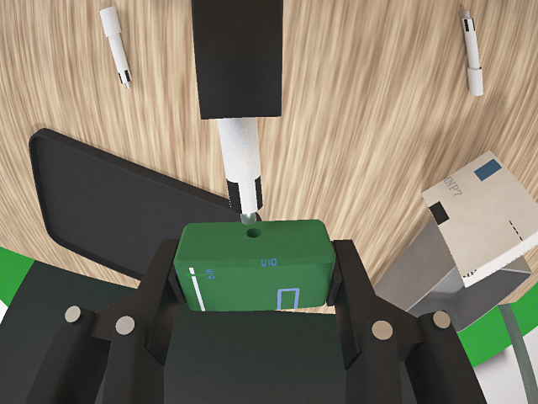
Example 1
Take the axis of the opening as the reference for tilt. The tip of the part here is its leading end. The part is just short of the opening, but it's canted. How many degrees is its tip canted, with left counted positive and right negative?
-3°
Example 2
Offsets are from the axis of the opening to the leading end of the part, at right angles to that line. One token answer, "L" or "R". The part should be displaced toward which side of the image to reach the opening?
R
